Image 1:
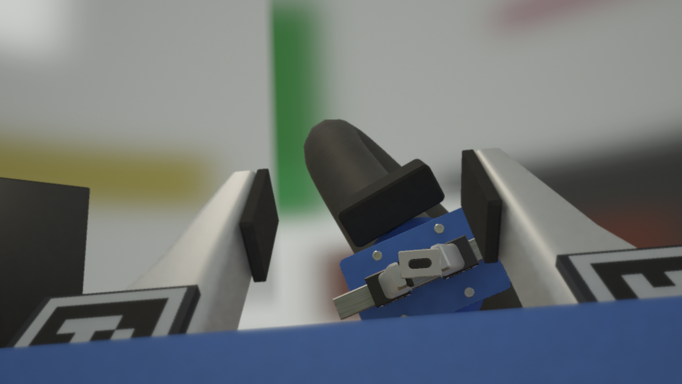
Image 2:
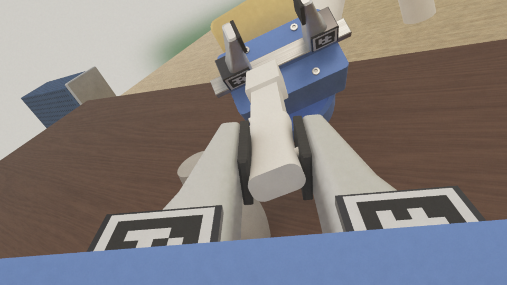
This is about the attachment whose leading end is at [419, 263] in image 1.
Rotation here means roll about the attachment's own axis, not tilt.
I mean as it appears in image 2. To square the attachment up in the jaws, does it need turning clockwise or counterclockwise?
Clockwise
